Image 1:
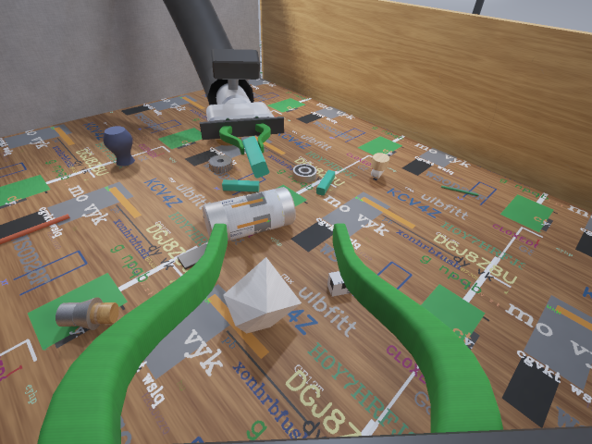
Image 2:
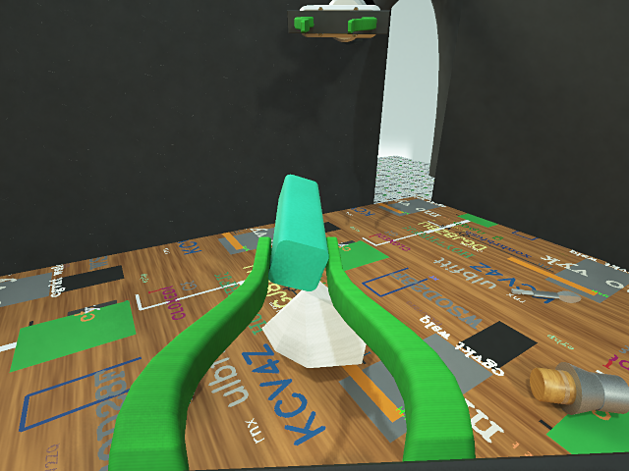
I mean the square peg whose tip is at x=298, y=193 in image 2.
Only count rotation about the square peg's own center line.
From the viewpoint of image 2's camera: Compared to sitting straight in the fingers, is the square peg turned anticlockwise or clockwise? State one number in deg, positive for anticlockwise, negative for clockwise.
-17
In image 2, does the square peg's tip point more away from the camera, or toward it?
Away
